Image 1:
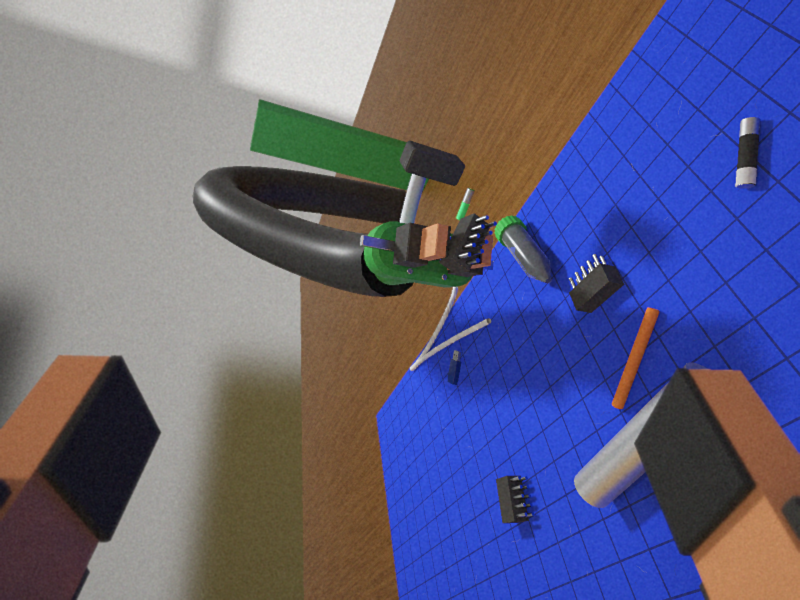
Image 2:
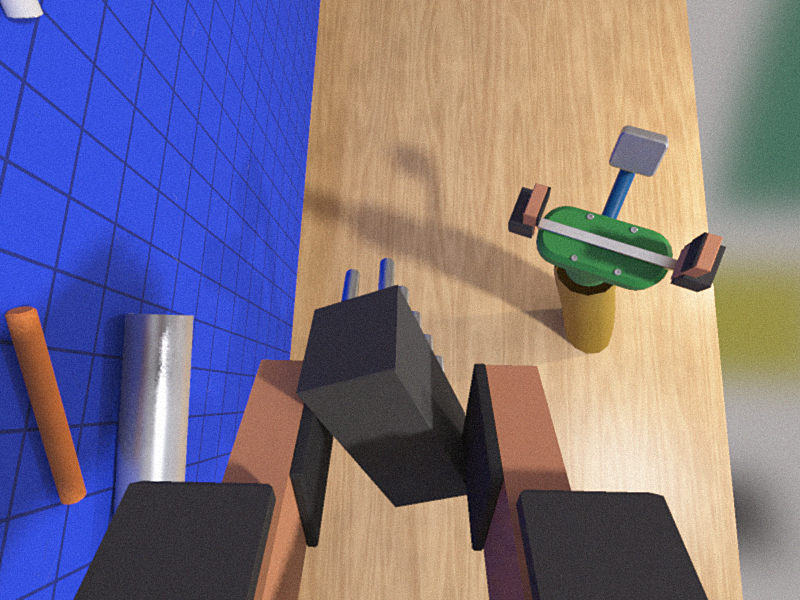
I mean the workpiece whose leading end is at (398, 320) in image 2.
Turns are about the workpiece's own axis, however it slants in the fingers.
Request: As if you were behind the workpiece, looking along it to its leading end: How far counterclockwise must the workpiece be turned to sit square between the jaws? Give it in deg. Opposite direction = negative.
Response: -22.9
